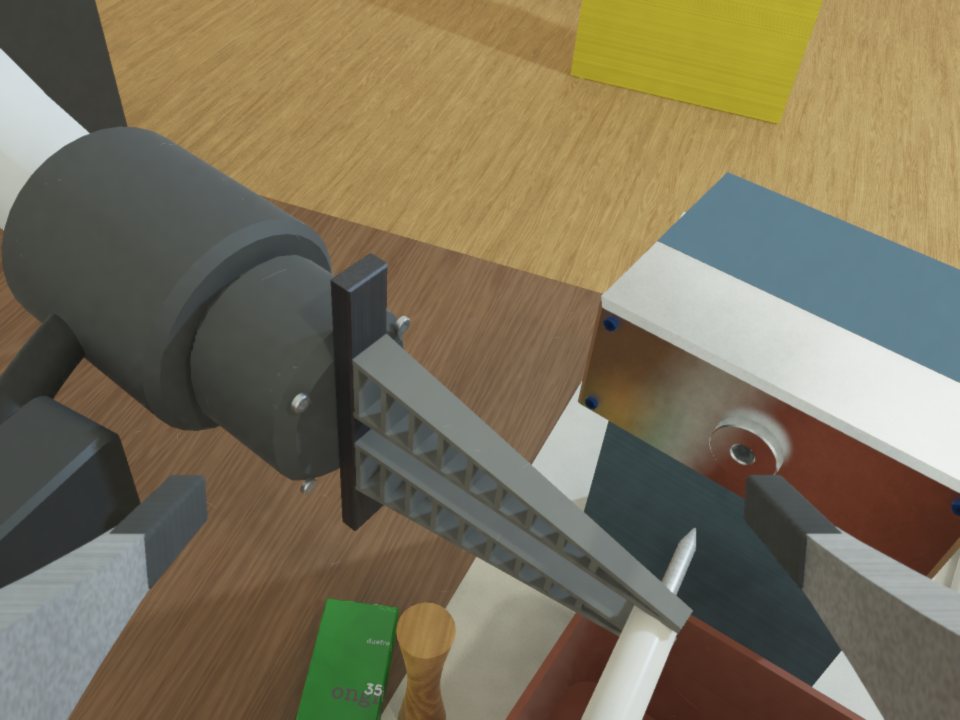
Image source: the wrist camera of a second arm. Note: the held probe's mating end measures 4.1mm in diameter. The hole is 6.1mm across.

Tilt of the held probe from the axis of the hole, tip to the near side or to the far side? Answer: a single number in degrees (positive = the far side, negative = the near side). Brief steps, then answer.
If it were straight, the held probe would be seen about 53° from end-on
It's seen about 48° from end-on
Its tail end leans 53 - 48 = 5° to the near side, so its tip points to the far side
Answer: 5

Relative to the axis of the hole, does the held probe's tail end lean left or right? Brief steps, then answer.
Tip at (694, 528)
50 mm back along its center line: (622, 694)
If it were straight, that would be at (588, 684)
The difference has a component of 33.3 px right
At about 5.07 px/mm, that's 33.3 / 5.07 = 6.6 mm
Its tail end leans asin(6.6 / 50) = 8° that way, so its tip points left
Answer: right

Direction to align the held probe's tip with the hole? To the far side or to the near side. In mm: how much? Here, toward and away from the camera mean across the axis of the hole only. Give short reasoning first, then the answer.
Tip at (694, 528), hole at (742, 454)
Gap along the axis ≈ 27.8 mm
Pushed straight in, it lands at (742, 459)
Its miss has a component of 4.3 px to the far side
Scale that way ≈ 2.55 px/mm
Offset = 4.3 / 2.55 = 1.7 mm
Answer: 1.7 mm to the near side
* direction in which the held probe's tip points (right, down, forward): [0.48, -0.55, 0.69]
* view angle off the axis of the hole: 48°
